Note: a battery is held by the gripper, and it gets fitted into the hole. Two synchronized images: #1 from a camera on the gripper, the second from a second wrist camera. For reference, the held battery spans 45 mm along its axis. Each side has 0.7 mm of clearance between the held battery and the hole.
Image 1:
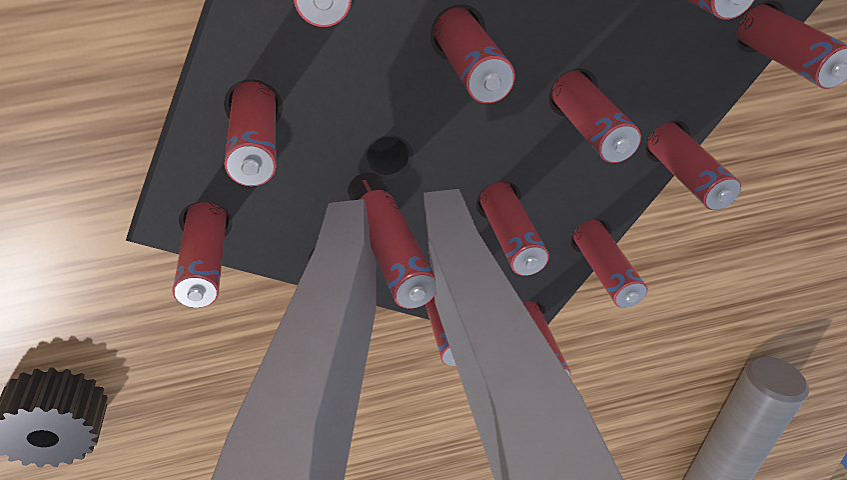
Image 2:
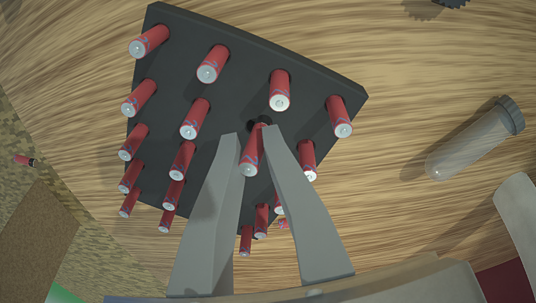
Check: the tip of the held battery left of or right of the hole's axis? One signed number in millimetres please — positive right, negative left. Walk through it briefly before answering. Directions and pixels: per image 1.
Leading end at (366, 188), hole at (388, 158)
Gap along the axis ≈ 3.7 mm
Pushed straight in, it lands at (364, 181)
Its miss has a component of 28.9 px left
Scale that way ≈ 3.61 px/mm
Offset = 28.9 / 3.61 = 8.0 mm
Answer: -8.0

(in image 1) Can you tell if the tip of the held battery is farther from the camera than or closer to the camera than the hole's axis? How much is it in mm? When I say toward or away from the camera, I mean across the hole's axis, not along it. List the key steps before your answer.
Image 1: leading end at (366, 188), hole at (388, 158)
Image 2: leading end at (264, 121), hole at (255, 127)
Let g be the gap along the axis, d the offset away from image 1's camera, and s the offset to the right in image 1
s ≈ -8.0 mm
In image 1 it looks 6.1 mm out along the axis: 0.52 g + 0.85 d + 0.04 s = 6.1
In image 2 it looks -4.5 mm out along the axis: 0.57 g - 0.75 d + 0.33 s = -4.5
Solving: g = 3.7 mm, d = 5.3 mm
Answer: Farther, 5.3 mm
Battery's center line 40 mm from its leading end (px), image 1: (411, 280)
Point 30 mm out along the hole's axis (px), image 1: (407, 221)
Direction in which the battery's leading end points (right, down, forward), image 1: [-0.33, -0.58, 0.74]
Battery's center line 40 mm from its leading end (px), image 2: (249, 164)
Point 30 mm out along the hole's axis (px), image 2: (250, 156)
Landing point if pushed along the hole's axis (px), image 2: (264, 118)

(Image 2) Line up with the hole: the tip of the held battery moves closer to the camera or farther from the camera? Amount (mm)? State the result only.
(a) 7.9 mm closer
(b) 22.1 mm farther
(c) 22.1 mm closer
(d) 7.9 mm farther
d

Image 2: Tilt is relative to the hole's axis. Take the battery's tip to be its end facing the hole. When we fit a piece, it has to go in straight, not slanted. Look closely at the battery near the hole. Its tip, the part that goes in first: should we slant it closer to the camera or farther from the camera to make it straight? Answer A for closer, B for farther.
B

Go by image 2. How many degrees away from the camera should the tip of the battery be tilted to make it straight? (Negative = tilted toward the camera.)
2°
